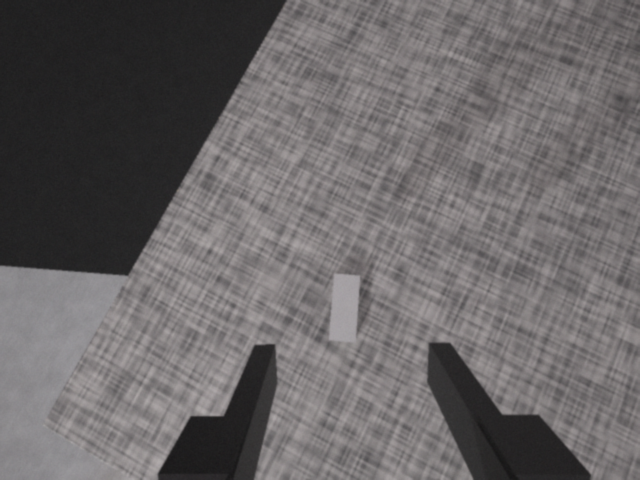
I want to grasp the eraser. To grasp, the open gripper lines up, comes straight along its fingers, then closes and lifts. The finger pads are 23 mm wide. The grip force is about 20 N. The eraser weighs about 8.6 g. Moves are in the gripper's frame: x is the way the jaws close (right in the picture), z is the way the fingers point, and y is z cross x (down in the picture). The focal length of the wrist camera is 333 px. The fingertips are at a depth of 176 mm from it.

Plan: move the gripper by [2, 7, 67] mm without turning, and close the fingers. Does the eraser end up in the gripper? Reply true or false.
false

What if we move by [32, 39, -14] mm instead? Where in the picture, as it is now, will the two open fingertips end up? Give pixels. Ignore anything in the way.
[339, 446] and [496, 445]

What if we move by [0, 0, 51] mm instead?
[288, 320] and [405, 319]

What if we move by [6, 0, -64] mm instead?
[266, 465] and [500, 466]

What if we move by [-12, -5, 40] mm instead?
[267, 321] and [390, 319]

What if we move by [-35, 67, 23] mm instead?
[232, 438] and [356, 438]

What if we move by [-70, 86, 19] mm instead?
[179, 468] and [302, 469]

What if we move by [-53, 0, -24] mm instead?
[156, 391] and [326, 390]

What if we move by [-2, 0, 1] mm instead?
[274, 361] and [423, 360]
